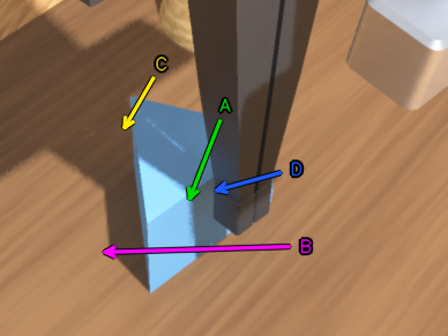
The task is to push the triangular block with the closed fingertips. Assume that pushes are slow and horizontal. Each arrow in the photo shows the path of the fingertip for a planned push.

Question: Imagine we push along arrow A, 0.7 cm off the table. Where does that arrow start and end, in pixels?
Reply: From (220, 120) to (189, 198)

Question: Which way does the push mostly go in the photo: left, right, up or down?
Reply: down

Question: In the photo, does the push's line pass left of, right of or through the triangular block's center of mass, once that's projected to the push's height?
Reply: Through it

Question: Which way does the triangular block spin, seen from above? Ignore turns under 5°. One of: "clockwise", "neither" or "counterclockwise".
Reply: neither
